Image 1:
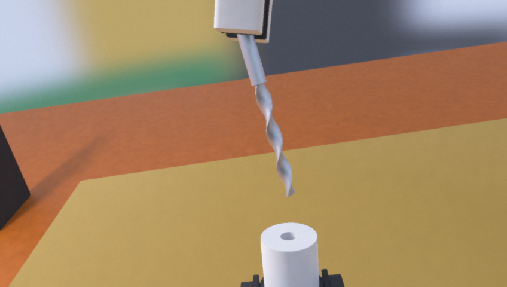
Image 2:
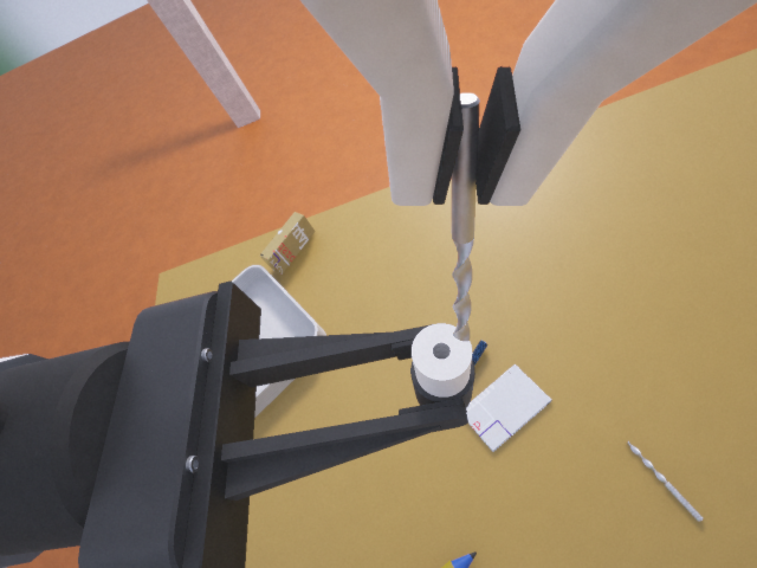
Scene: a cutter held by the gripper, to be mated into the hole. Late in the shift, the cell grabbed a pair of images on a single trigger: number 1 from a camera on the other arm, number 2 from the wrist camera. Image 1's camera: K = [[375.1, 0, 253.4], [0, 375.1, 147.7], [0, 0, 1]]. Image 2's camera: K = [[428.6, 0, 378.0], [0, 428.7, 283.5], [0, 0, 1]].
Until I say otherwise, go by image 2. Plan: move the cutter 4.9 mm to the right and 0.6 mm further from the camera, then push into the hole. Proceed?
No. That move goes the wrong way. Swing the cutter's back end 12° nearer to the camera, pivoting on its leading end. Shift the cutter 4.9 mm to the left and 0.6 mm further from the camera. Then slide it straight in.
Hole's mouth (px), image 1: [288, 236]
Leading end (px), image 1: [290, 193]
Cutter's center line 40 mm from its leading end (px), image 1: [251, 55]
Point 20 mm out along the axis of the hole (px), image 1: [284, 169]
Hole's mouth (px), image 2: [441, 350]
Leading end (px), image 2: [461, 337]
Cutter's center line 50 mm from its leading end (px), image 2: [464, 150]
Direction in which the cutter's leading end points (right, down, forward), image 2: [0.13, 0.67, 0.73]
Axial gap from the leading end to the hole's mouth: 10.7 mm
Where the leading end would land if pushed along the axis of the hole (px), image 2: [460, 353]
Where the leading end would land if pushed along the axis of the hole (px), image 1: [292, 227]
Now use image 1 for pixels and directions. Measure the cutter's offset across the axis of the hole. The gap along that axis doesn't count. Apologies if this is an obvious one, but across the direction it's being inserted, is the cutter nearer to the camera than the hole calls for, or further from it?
further
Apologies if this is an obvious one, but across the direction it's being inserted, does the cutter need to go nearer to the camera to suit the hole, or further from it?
nearer
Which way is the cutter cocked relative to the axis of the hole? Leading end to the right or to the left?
Right
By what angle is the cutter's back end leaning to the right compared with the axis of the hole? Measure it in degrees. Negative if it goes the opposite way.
-12
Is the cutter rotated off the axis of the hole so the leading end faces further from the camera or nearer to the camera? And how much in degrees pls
Nearer, 1°
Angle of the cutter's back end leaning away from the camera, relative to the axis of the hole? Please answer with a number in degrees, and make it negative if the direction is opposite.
1
